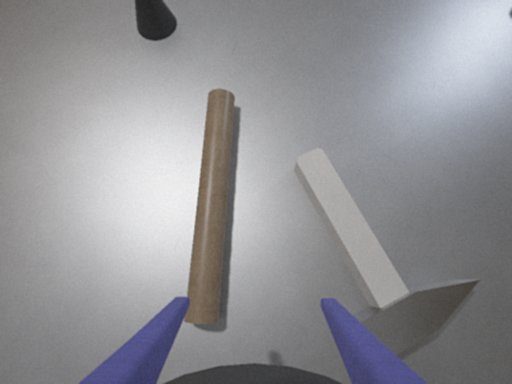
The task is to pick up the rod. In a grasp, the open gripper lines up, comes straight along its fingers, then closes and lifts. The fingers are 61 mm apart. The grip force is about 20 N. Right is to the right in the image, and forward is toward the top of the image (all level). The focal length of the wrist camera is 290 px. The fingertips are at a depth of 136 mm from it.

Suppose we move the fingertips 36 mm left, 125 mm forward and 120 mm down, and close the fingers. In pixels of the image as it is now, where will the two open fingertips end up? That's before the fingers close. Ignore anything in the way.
(188, 157) and (250, 157)

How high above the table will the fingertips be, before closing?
10 mm

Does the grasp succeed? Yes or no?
Yes
